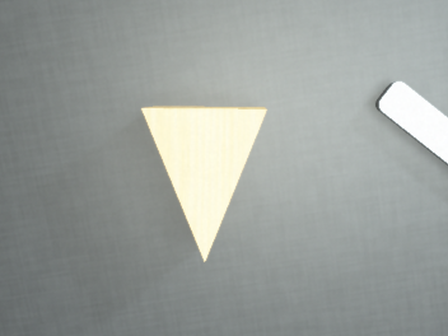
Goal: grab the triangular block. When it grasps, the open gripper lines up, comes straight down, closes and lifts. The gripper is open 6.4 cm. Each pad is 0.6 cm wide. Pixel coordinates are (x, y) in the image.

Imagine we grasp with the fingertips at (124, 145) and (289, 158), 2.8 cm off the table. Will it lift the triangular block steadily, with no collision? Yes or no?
Yes
